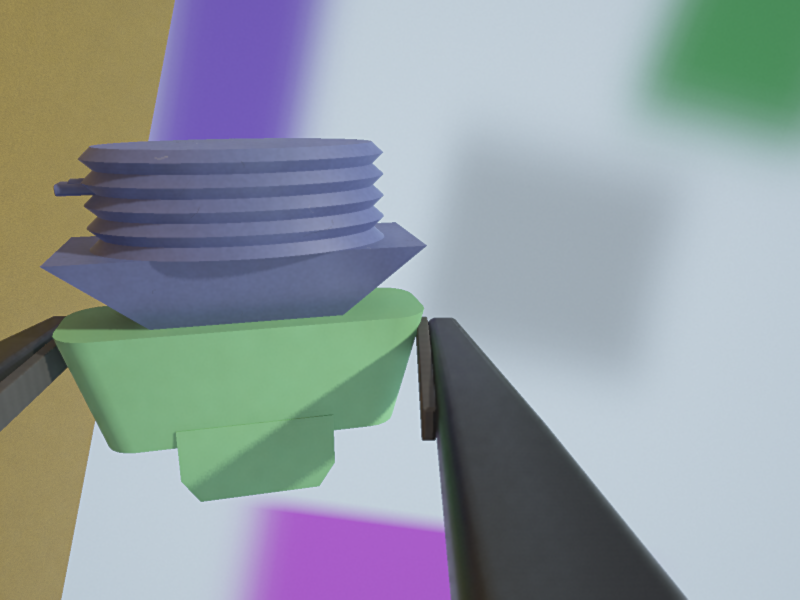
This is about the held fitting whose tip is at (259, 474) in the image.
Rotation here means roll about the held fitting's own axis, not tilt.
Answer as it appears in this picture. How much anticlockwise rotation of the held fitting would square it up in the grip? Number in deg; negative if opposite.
-14
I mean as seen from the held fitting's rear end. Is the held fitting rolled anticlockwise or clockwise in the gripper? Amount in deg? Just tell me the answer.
Anticlockwise, 14°
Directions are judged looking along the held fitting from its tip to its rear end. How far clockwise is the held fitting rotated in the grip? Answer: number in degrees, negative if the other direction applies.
14
